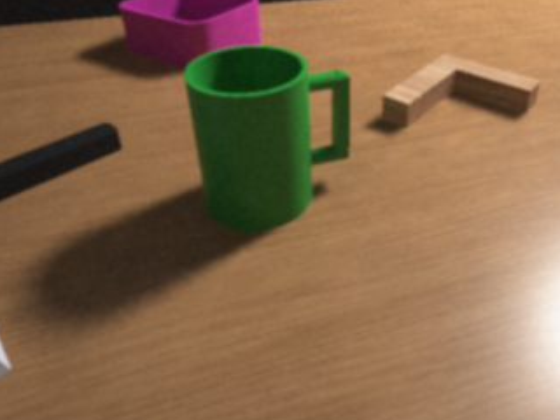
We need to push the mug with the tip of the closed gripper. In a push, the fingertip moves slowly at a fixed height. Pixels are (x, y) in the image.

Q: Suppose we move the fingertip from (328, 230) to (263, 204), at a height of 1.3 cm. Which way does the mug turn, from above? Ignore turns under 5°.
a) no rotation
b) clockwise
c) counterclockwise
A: b

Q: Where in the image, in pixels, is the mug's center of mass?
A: (264, 142)

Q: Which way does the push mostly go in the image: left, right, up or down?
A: left
